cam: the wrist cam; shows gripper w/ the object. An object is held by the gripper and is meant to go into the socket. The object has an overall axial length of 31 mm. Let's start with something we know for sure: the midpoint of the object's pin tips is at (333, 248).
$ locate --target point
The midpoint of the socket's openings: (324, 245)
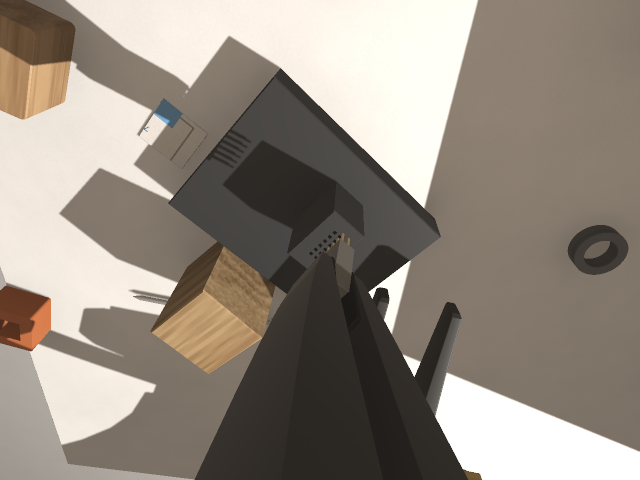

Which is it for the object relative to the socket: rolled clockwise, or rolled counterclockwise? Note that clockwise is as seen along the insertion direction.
Counterclockwise
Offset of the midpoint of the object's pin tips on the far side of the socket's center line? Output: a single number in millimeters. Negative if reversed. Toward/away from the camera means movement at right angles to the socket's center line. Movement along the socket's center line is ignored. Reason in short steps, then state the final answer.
Leading end at (333, 248), socket at (324, 245)
Gap along the axis ≈ 8.2 mm
Pushed straight in, it lands at (334, 236)
Its miss has a component of 9.8 px to the near side
Scale that way ≈ 2.35 px/mm
Offset = 9.8 / 2.35 = 4.2 mm
Final answer: -4.2
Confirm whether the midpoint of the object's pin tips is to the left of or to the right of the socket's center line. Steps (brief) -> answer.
Leading end at (333, 248), socket at (324, 245)
Gap along the axis ≈ 8.2 mm
Pushed straight in, it lands at (334, 236)
Its miss has a component of 9.0 px right
Scale that way ≈ 2.73 px/mm
Offset = 9.0 / 2.73 = 3.3 mm
Final answer: Right
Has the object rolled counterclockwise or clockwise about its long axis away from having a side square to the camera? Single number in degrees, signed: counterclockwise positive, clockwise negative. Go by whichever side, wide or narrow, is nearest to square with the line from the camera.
-30
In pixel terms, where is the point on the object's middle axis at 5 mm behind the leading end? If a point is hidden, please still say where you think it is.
(332, 255)
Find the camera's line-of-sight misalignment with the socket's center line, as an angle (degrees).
31°
